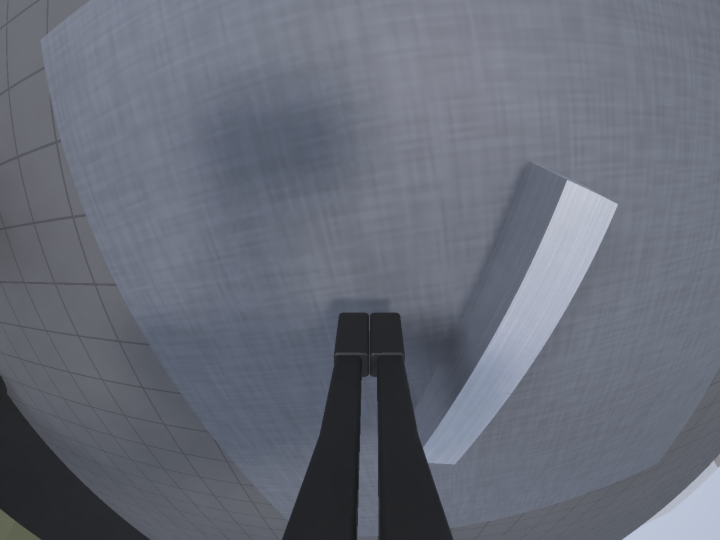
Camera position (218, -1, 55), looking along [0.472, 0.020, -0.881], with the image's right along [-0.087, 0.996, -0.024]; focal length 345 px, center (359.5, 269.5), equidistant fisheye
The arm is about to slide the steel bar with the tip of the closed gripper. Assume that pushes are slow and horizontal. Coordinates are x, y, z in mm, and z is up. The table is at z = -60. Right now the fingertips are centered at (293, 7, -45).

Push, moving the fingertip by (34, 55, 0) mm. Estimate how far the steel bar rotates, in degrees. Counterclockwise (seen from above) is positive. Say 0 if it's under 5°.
23
